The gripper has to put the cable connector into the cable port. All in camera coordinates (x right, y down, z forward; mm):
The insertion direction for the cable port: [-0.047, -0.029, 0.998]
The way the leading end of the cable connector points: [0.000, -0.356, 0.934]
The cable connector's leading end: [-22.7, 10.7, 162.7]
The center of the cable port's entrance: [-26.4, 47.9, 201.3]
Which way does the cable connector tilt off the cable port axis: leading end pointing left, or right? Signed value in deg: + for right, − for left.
3
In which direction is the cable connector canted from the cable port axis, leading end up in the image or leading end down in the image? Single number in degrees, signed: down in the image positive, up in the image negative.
-19
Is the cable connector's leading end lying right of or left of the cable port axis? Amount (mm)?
2.0 mm right
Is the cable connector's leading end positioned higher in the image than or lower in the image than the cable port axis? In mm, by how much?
38.3 mm higher
